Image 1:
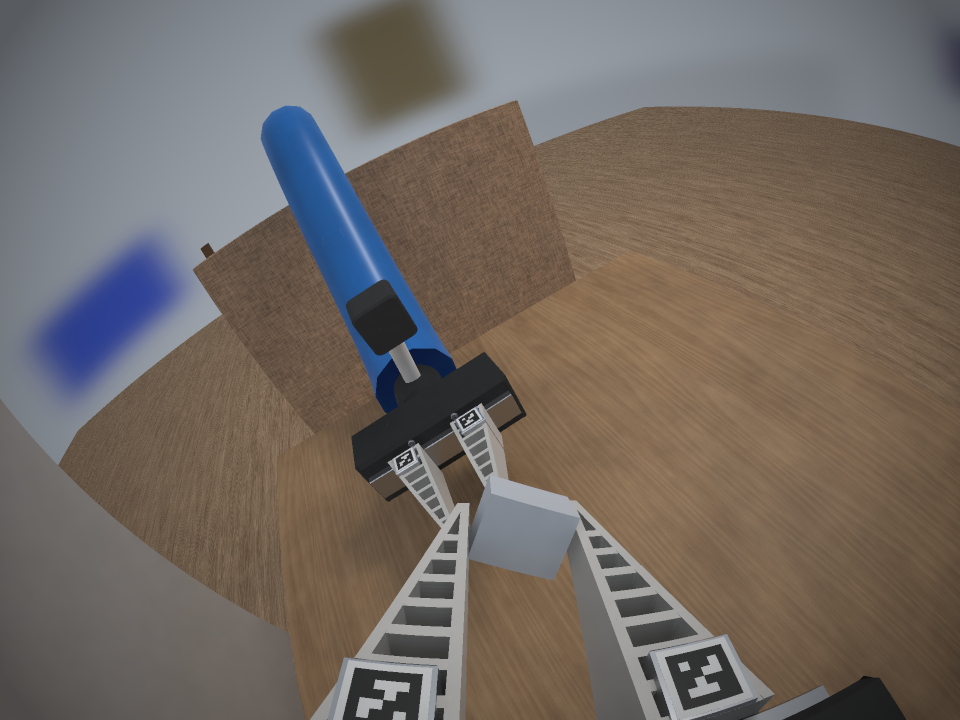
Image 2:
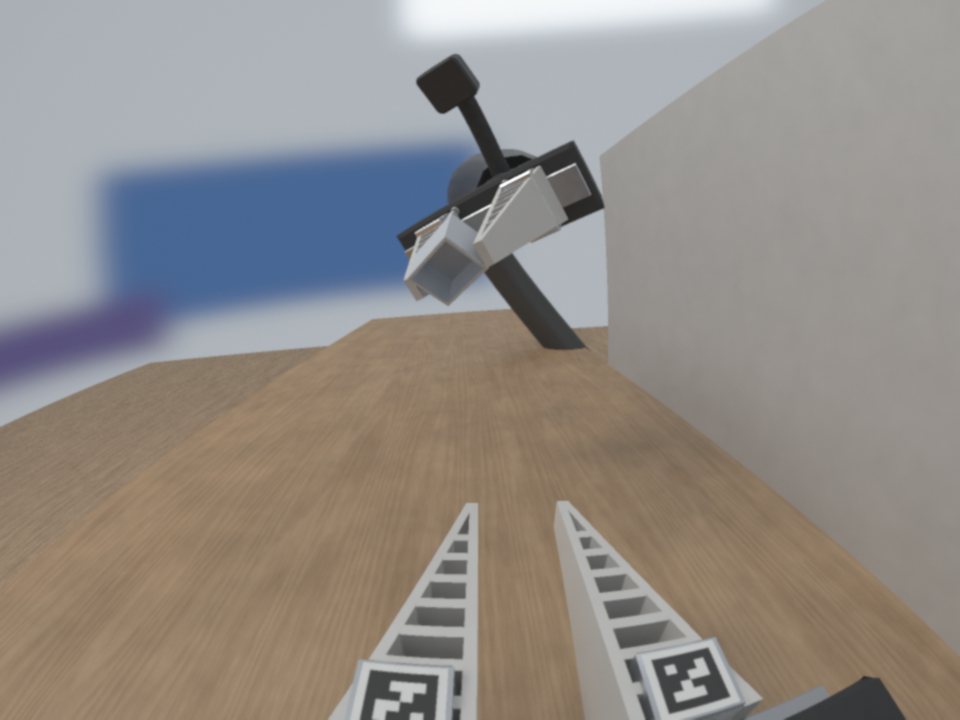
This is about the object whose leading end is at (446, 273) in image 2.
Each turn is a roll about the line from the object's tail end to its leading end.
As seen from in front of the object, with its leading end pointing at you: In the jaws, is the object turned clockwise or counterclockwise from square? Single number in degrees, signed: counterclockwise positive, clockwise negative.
18
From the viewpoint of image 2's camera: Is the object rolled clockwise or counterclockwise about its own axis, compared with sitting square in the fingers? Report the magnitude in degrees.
18 degrees counterclockwise
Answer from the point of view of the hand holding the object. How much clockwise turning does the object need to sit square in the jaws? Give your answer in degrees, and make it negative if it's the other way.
-18
